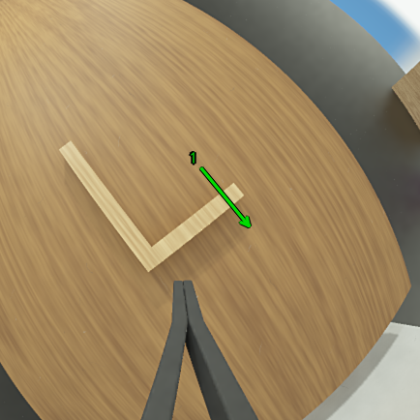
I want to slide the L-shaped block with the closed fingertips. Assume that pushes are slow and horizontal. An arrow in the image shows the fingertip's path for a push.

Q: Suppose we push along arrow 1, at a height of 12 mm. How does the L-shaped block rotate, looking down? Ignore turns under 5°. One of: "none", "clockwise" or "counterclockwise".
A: clockwise
